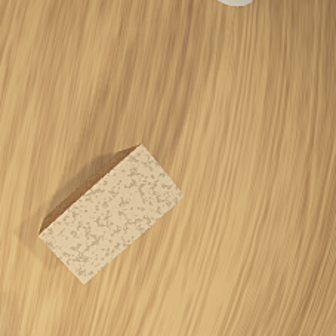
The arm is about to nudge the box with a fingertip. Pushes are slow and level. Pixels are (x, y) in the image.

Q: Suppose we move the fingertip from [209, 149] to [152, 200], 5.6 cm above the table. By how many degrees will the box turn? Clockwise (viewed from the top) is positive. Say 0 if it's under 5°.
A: 10
